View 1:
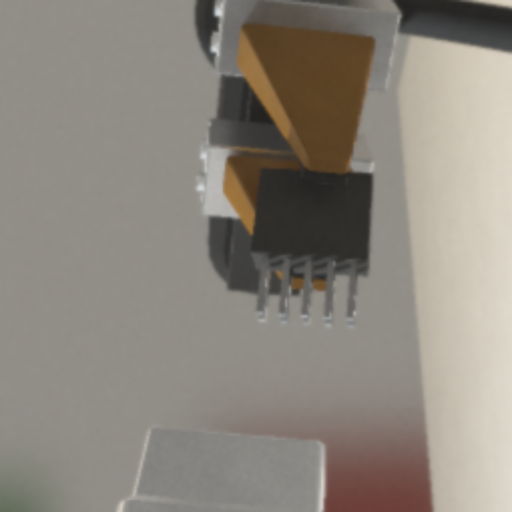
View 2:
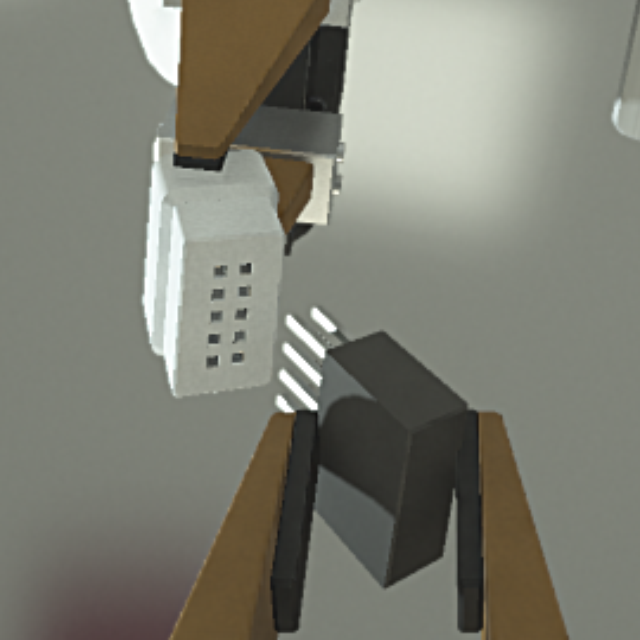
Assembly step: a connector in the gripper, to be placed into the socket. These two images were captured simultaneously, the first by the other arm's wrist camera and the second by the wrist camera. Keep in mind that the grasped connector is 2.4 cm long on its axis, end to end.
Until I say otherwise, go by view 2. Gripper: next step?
Swing the connector's rear end 18° to the left and 7° nearer to the camera, pivoting on its tip. Shift the connector 6 mm to the left and 6 mm further from the camera. Then guide it straight in.

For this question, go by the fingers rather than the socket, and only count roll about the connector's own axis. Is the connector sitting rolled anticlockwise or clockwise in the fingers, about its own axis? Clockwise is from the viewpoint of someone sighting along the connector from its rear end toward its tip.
Clockwise
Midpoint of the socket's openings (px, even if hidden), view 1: [238, 458]
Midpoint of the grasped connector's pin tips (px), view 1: [305, 320]
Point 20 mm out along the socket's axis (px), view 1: [256, 342]
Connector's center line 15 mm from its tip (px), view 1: [313, 231]
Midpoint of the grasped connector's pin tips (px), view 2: [297, 367]
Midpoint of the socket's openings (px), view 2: [229, 316]
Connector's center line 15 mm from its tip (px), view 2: [373, 442]
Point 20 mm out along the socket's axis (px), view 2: [259, 412]
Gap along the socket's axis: 22 mm
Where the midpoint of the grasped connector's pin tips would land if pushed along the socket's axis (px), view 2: [259, 264]
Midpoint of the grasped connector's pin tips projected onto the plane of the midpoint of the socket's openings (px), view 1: [290, 450]

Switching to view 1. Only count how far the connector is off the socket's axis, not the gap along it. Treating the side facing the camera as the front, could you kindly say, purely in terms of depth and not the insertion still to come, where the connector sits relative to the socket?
In front of it

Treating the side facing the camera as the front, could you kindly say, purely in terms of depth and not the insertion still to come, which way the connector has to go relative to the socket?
Toward the back
